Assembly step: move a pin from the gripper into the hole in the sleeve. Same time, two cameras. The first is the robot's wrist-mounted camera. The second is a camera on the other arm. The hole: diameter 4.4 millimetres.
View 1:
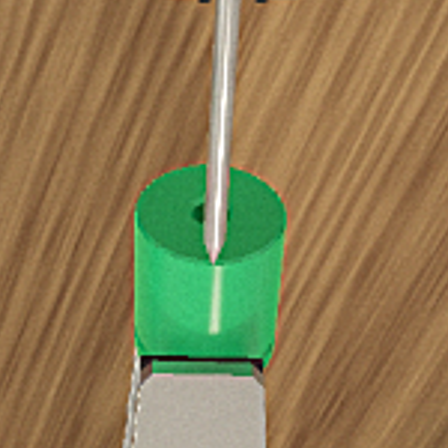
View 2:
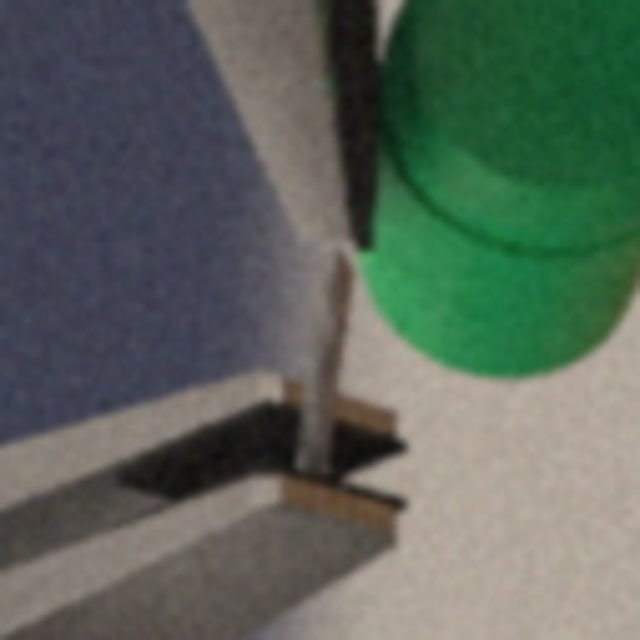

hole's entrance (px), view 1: (211, 210)
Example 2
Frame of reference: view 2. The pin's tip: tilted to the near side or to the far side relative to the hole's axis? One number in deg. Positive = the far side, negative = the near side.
0
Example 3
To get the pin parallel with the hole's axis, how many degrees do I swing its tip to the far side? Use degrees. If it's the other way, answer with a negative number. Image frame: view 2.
0
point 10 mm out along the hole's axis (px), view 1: (214, 145)
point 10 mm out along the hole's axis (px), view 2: (482, 309)
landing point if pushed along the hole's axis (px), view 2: (339, 241)
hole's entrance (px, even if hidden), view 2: (500, 249)
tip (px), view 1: (213, 262)
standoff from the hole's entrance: 1.1 mm
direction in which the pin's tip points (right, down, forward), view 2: [0.12, -0.35, -0.93]
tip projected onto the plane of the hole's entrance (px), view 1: (212, 269)
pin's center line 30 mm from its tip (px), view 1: (225, 44)
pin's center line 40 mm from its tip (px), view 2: (314, 449)
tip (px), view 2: (338, 248)
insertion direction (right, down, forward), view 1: [-0.03, 0.83, 0.55]
